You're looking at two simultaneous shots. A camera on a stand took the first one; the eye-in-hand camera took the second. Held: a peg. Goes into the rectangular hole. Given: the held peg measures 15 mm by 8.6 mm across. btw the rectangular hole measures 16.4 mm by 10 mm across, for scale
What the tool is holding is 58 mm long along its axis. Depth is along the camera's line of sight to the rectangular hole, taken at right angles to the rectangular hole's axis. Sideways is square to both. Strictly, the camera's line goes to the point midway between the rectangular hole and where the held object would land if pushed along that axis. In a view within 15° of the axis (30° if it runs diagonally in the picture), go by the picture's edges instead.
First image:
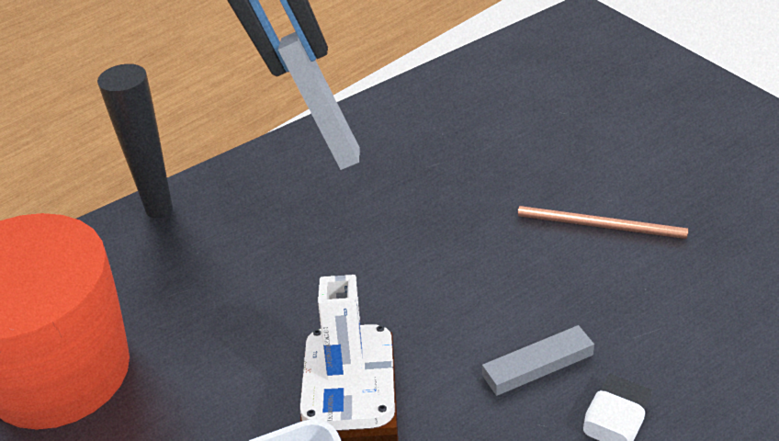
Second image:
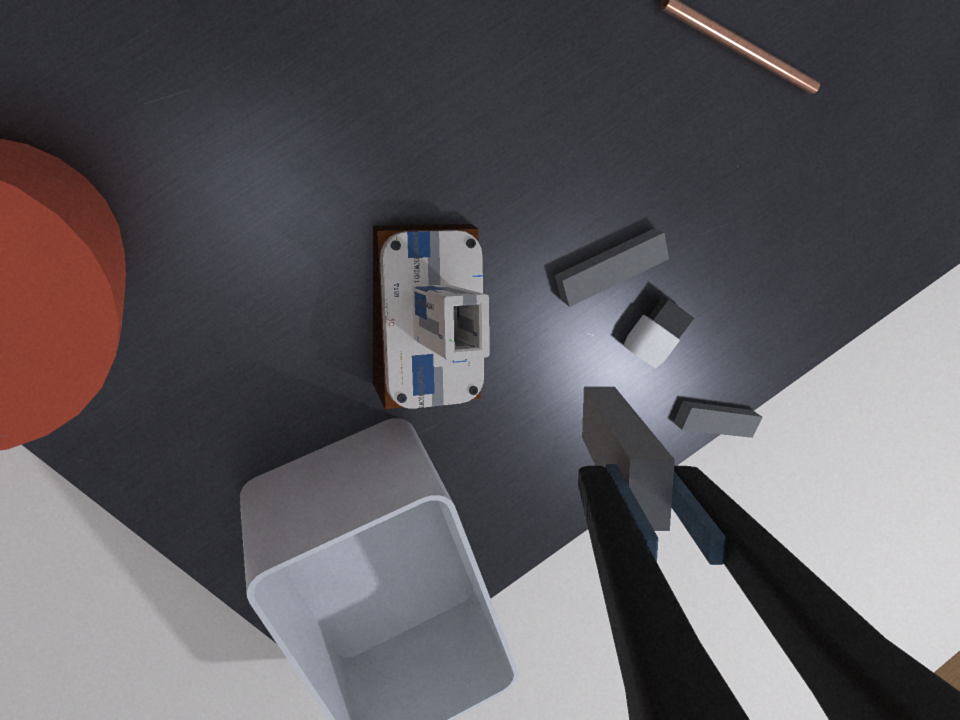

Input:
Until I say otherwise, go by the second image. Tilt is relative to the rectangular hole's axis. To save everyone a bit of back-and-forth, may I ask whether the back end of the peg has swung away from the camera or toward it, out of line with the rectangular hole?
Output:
Toward
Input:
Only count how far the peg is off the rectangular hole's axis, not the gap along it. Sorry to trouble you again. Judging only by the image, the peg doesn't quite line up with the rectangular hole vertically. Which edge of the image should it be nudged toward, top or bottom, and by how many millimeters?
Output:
Top, 7.0 mm
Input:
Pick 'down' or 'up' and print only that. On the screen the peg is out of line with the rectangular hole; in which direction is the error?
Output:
down
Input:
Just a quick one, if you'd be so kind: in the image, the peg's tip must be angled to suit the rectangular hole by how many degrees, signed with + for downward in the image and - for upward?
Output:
+9°
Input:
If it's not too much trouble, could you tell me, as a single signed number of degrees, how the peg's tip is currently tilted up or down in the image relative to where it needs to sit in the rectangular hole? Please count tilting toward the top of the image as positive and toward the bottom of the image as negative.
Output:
+9°
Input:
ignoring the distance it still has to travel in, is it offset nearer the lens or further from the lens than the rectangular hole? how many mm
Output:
further from the lens, 17.7 mm
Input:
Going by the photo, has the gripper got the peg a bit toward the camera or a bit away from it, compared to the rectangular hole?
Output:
A bit away from the camera, 17.7 mm.
